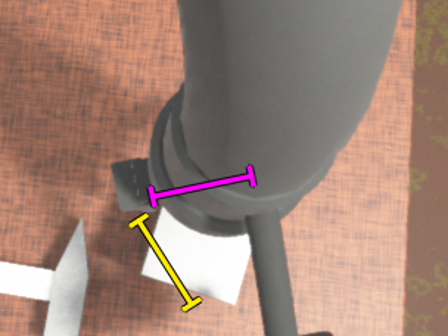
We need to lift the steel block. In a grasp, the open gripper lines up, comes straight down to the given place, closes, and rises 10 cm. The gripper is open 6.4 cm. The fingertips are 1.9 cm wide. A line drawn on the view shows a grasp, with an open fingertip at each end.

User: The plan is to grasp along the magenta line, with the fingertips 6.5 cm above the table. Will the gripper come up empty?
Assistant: Yes
